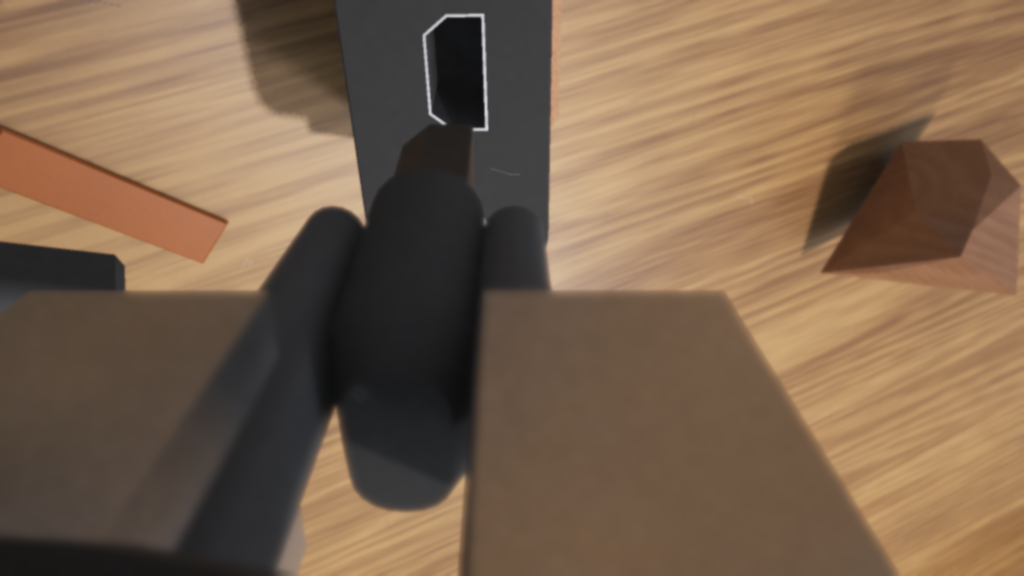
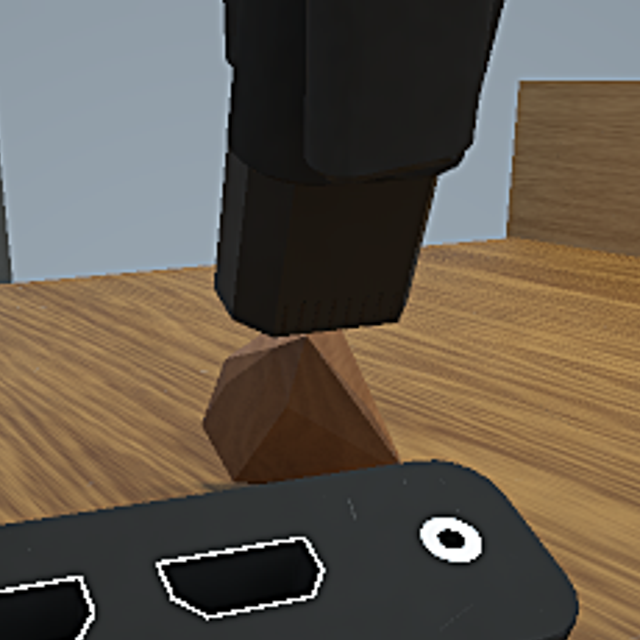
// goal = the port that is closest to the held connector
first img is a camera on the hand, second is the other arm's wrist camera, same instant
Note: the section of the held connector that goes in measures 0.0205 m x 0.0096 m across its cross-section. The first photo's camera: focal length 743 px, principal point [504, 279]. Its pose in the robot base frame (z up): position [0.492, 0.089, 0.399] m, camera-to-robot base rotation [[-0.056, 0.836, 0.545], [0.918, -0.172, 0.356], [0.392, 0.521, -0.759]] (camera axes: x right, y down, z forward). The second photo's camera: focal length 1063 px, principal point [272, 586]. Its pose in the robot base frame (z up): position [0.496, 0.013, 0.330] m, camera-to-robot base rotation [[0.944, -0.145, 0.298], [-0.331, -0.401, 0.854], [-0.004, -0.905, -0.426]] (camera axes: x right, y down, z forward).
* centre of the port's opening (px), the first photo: [456, 75]
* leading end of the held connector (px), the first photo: [440, 192]
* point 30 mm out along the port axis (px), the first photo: [445, 143]
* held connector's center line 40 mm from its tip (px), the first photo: [410, 378]
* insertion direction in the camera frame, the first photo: [0.00, -0.57, 0.82]
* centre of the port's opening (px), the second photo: [246, 578]
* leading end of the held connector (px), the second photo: [318, 306]
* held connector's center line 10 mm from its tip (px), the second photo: [334, 219]
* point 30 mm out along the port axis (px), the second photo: [282, 396]
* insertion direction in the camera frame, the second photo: [-0.15, 0.68, 0.72]
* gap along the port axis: 41.7 mm
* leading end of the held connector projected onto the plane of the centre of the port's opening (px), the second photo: [261, 575]
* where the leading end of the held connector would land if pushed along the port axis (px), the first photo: [456, 86]
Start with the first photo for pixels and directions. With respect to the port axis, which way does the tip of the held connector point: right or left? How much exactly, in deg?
0°
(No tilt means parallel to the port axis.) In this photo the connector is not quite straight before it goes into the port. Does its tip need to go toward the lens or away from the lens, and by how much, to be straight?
Toward the lens, 2°
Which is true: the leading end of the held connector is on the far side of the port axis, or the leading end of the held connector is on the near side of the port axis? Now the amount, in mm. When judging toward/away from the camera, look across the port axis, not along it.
far side, 2.1 mm
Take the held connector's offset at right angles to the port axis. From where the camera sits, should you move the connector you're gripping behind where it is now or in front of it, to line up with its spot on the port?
In front
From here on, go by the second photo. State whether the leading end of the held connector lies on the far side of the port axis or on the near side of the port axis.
far side
